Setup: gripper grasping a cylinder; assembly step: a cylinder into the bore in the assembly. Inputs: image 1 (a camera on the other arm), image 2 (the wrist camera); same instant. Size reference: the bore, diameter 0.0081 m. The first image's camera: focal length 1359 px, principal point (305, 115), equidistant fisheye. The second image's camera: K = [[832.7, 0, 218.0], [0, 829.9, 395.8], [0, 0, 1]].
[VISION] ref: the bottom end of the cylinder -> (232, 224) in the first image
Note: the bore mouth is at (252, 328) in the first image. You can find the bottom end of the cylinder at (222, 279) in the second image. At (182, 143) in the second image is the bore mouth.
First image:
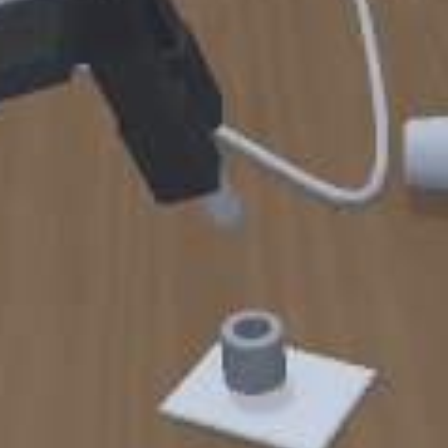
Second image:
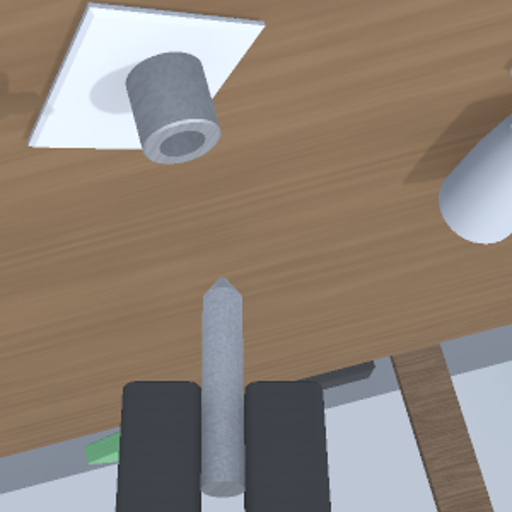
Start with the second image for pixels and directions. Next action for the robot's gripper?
Tilt the cylinder's back end 12.2° right and 18.1° to the far side, pivoting on its tip. Shift the cylinder 0.26 cm to the far side. Then push it straight in.

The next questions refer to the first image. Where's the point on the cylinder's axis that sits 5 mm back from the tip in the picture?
(224, 208)

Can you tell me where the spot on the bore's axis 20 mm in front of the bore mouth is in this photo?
(247, 250)

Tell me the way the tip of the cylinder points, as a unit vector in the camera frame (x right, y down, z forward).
[0.30, 0.71, 0.64]

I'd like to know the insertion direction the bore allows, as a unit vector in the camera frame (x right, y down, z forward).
[0.03, 0.89, 0.46]

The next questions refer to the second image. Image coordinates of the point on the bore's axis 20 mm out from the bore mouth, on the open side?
(211, 251)

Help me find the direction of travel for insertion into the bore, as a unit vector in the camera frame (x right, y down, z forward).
[-0.25, -0.95, 0.19]

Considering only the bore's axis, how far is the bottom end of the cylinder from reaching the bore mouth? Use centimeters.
2.62 cm

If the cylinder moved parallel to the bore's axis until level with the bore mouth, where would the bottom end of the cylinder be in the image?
(183, 135)

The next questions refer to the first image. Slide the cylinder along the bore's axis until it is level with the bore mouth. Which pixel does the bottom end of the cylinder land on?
(239, 327)

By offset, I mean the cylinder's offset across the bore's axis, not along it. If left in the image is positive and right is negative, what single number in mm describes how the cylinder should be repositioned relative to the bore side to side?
-2.7 mm

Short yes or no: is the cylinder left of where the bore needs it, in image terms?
Yes

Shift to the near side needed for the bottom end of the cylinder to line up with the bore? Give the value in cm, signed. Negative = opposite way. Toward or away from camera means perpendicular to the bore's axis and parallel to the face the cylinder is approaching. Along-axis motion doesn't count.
0.04

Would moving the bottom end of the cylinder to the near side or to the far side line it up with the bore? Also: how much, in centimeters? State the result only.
0.04 cm to the near side
